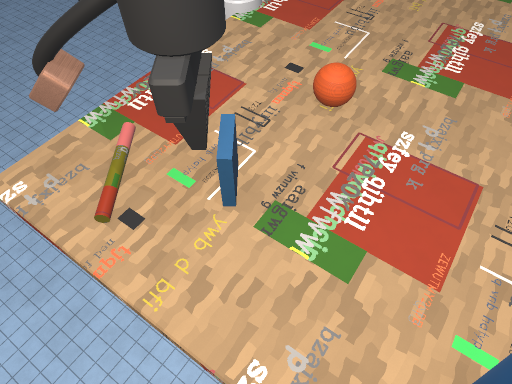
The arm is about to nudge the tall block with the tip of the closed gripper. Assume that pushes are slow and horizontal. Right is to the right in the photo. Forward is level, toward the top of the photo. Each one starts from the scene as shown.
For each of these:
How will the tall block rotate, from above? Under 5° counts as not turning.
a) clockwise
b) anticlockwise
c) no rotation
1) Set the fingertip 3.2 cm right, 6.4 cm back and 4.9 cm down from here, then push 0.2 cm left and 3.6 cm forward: c
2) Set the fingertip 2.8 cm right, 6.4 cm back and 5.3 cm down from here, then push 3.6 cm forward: c
